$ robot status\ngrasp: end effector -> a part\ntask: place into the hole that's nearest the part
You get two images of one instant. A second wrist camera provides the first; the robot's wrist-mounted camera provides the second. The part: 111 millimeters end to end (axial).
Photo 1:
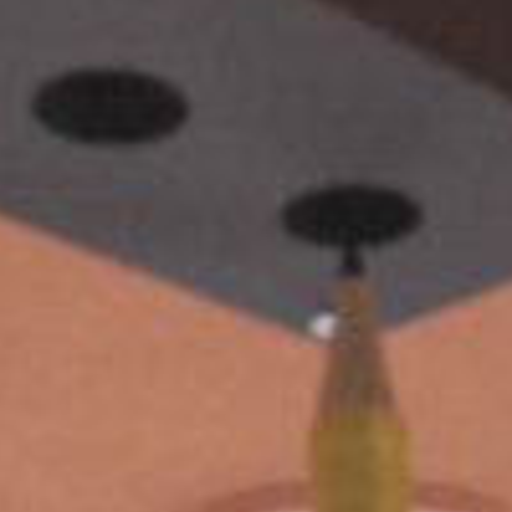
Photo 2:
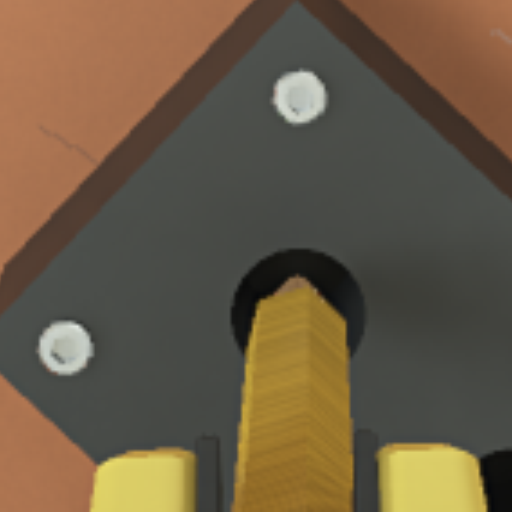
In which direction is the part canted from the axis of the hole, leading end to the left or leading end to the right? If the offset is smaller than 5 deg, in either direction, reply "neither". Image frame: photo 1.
neither
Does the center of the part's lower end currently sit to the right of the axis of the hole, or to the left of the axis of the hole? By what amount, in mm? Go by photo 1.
0 mm
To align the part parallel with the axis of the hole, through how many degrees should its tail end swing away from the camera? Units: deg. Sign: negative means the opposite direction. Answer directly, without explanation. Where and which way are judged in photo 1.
-1
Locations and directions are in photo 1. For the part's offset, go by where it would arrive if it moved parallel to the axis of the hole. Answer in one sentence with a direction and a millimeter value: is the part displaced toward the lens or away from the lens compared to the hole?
It is displaced 3 mm away from the lens.
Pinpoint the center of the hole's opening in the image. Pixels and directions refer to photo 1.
(351, 217)
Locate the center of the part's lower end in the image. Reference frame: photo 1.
(350, 238)
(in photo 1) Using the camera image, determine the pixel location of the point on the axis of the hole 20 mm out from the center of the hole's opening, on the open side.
(356, 467)
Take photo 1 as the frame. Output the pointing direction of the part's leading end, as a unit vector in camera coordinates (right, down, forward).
[-0.02, -0.88, 0.48]
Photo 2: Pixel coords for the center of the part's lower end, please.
(297, 277)
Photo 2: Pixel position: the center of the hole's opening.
(298, 316)
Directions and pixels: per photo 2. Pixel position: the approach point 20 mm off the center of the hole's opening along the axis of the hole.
(302, 404)
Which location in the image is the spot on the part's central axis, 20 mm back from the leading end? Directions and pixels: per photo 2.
(296, 356)
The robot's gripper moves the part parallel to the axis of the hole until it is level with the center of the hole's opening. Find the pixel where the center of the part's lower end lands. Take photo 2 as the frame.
(297, 276)
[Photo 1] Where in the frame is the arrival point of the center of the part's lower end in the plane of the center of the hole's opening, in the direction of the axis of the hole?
(350, 236)
